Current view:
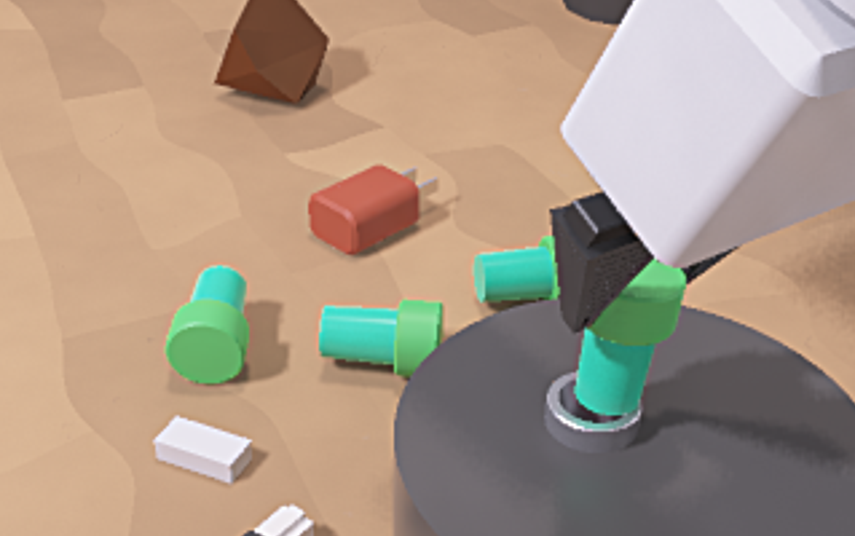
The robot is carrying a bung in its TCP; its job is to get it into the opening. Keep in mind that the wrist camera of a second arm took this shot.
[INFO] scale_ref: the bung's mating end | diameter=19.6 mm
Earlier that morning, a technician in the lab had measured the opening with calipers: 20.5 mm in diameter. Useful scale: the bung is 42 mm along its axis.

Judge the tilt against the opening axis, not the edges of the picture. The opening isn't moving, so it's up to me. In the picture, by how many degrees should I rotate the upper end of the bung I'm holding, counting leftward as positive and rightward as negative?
3°

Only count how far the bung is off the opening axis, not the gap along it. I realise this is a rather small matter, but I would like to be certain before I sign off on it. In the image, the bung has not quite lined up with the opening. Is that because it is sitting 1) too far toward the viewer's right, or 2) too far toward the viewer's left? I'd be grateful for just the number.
1

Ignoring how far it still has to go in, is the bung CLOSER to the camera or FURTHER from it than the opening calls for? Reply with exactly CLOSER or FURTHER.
FURTHER
